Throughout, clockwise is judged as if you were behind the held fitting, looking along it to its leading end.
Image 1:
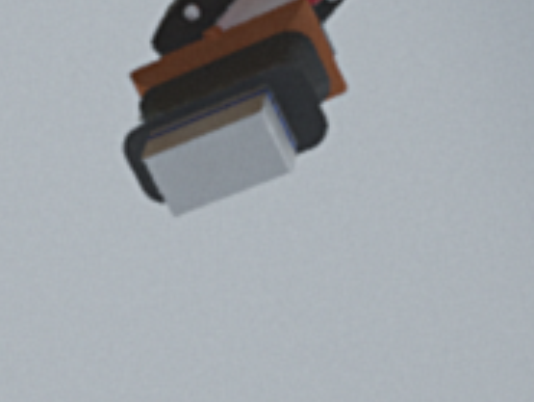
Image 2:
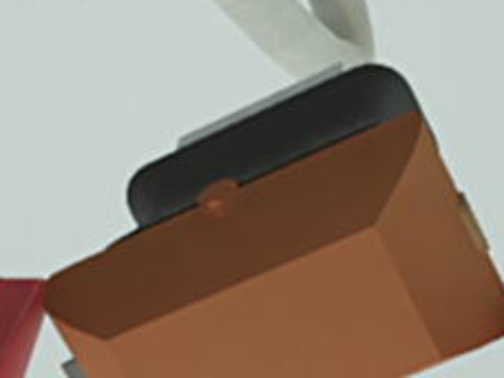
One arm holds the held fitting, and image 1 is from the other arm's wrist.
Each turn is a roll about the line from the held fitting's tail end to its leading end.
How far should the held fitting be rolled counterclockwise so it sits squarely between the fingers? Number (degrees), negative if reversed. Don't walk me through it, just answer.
-27
